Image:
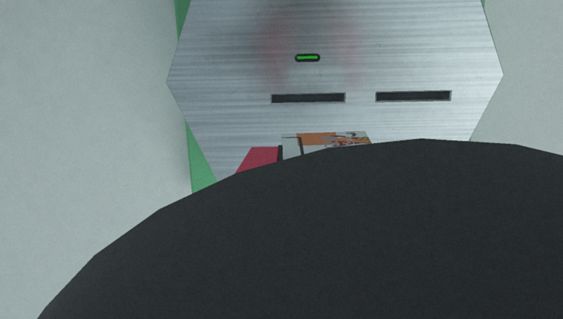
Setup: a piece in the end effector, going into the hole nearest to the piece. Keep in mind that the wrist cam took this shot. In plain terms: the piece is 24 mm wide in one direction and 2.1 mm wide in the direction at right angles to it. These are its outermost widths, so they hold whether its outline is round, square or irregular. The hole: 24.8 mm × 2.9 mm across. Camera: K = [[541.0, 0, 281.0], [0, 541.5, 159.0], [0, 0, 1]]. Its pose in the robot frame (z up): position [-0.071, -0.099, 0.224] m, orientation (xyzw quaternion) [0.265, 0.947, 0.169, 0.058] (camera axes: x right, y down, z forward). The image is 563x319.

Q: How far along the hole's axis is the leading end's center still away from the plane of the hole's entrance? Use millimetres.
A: Can't tell exactly from nearly end-on: probably 29 to 49 mm. A look from the side would help.
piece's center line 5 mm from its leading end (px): (324, 141)

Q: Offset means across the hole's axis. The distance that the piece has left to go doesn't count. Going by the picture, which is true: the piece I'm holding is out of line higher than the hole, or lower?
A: lower

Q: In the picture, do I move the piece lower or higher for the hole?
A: Move it higher in the picture.

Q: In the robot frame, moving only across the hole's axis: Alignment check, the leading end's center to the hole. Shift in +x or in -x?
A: +x

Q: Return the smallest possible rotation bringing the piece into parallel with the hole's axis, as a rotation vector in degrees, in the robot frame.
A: [1, 2, 0]
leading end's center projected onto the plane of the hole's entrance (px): (318, 106)

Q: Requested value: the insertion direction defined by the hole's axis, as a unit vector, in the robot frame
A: [0.00, 0.00, -1.00]
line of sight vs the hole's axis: 14°

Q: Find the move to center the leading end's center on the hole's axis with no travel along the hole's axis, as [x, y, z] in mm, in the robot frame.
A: [1.6, -4.3, 0.0]

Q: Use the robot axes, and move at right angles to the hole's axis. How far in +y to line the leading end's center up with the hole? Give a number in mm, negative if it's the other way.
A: -4
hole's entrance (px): (307, 98)

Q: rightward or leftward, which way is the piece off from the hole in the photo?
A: rightward

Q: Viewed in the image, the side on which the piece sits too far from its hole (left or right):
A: Right
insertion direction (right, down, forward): [0.02, -0.35, 0.94]
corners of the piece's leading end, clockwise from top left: (281, 133), (364, 130), (364, 137), (281, 140)
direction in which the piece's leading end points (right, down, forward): [-0.02, -0.35, 0.94]
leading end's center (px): (323, 135)
